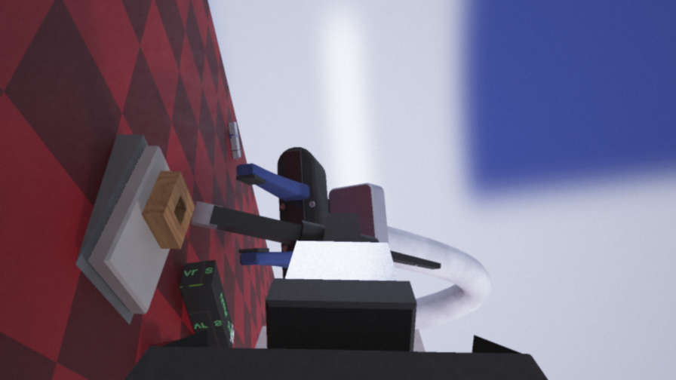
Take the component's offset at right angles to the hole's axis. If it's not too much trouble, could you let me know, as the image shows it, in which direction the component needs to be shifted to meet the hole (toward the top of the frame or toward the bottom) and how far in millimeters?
Toward the top of the frame, 1 mm

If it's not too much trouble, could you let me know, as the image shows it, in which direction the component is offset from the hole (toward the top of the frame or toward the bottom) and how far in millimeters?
Toward the bottom of the frame, 1 mm

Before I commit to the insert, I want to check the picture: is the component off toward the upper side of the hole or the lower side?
It's off toward the lower side in the picture.

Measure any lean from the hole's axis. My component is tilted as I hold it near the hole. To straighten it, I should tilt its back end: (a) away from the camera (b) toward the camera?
b

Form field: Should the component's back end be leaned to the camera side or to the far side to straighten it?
The back end should be leaned 17° to the camera side.

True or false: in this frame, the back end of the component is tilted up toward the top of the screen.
False

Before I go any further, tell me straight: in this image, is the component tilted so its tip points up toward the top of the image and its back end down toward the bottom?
Yes

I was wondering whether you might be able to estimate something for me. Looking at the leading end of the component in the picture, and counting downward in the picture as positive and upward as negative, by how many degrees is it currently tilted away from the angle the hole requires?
-12°
